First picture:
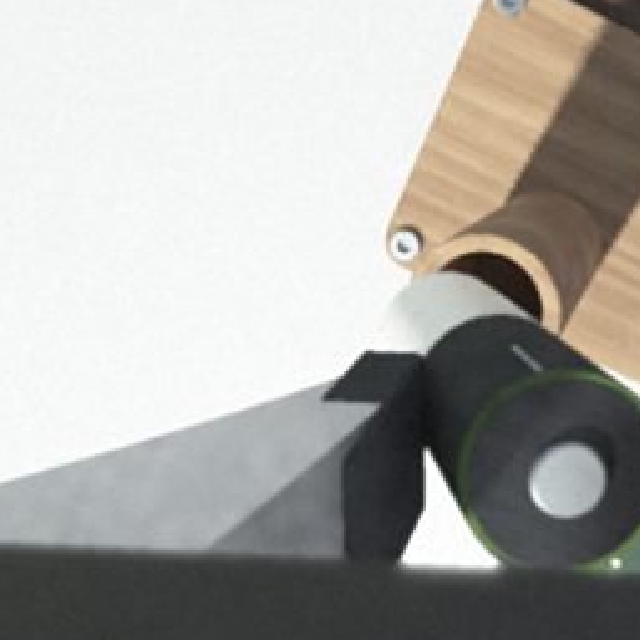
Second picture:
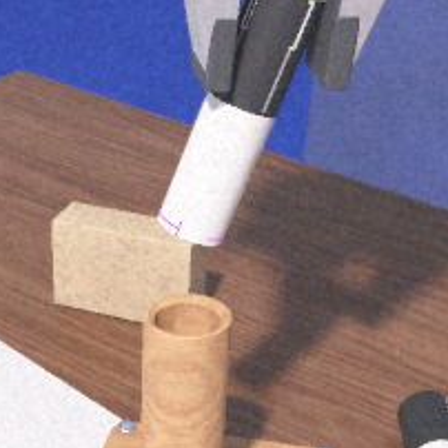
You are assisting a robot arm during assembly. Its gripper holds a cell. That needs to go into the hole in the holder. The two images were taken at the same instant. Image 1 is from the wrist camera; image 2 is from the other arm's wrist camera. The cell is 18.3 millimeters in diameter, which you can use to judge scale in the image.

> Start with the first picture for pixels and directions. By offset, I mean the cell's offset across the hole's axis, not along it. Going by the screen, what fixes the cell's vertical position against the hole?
Bring it lower
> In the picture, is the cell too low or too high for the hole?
It's too high in the picture.
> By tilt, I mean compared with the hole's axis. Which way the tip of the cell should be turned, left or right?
It should be turned to the right.
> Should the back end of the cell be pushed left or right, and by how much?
Left, 21°
